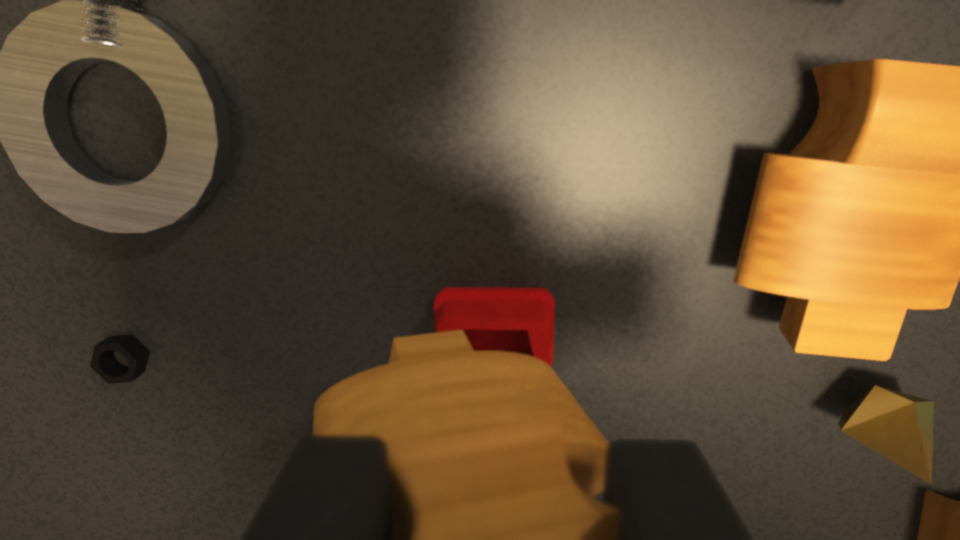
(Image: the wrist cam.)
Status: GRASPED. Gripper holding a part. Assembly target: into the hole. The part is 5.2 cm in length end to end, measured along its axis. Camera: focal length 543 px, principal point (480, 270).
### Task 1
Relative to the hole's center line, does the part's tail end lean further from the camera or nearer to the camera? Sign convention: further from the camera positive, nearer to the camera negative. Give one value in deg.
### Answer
1
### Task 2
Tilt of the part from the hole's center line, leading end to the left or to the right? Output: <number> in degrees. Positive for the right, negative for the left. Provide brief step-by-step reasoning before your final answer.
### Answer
Leading end at (429, 359)
30 mm back along its center line: (466, 464)
If it were straight, that would be at (402, 458)
The difference has a component of 63.7 px to the right
At about 7.28 px/mm, that's 63.7 / 7.28 = 8.8 mm
Its tail end leans asin(8.8 / 30) = 17° that way, so its leading end points to the left
=> -17
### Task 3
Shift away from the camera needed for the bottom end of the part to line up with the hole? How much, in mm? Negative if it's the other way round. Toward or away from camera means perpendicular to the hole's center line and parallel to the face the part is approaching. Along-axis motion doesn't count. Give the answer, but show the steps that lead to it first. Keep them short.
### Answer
Leading end at (429, 359), hole at (493, 357)
Gap along the axis ≈ 4.9 mm
Pushed straight in, it lands at (432, 348)
Its miss has a component of 0.3 px nearer to the camera
Scale that way ≈ 4.61 px/mm
Offset = 0.3 / 4.61 = 0.1 mm
=> 0.1
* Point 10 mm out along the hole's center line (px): (493, 382)
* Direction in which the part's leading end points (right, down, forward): [-0.26, -0.33, 0.91]
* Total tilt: 17°
